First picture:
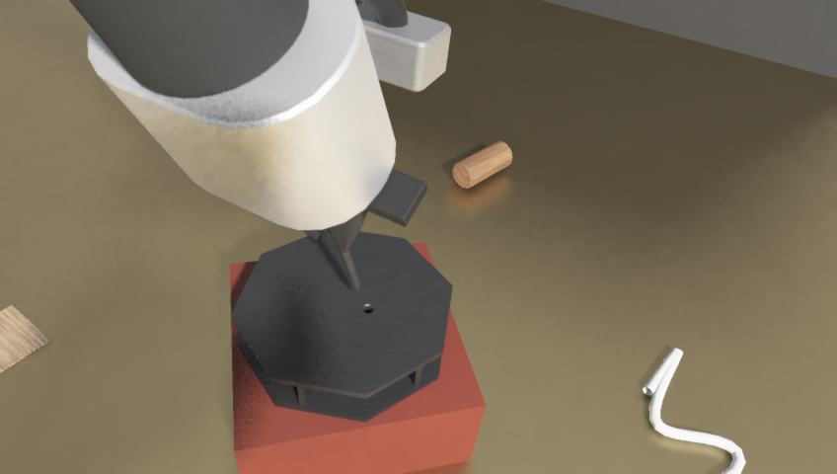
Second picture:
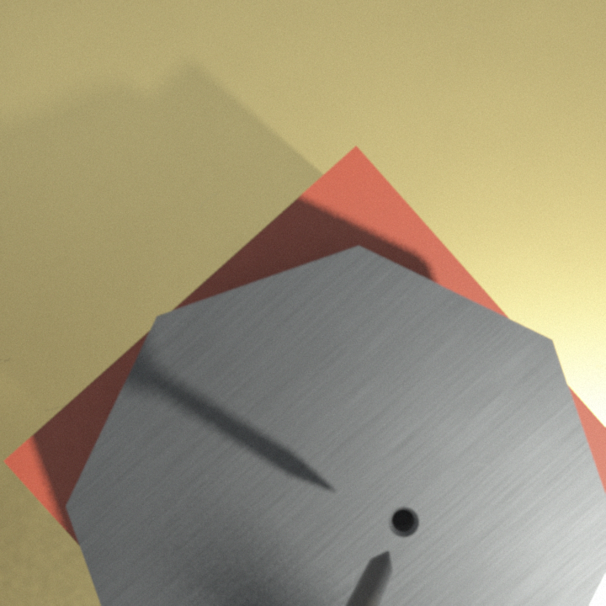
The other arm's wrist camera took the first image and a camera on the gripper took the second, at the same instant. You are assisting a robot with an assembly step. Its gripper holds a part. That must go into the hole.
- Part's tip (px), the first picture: [359, 293]
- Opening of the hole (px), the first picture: [368, 308]
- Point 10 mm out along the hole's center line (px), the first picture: [368, 296]
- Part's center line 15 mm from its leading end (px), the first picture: [351, 270]
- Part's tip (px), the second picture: [387, 552]
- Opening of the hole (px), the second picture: [403, 522]
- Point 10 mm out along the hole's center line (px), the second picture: [413, 544]
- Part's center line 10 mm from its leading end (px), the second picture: [376, 577]
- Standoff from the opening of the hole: 1.01 cm
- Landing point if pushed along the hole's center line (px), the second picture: [380, 528]
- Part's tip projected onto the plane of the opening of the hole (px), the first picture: [358, 306]

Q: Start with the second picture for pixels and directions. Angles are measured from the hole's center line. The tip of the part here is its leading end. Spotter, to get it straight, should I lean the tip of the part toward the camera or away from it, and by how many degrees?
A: Toward the camera, 9°

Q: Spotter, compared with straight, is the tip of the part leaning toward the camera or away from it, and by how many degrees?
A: Away from the camera, 9°

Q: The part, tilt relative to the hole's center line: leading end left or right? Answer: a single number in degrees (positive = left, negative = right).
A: -19

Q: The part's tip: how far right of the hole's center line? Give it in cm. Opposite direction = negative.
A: -0.52

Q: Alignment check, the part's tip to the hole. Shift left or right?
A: Right

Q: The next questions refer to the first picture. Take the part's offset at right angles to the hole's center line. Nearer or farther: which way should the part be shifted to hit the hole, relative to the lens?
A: Nearer

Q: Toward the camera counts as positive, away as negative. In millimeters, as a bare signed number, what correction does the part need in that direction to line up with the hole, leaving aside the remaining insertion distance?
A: 1.2

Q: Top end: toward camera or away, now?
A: away

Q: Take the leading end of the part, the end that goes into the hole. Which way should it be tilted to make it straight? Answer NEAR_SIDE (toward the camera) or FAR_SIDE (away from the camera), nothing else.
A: FAR_SIDE
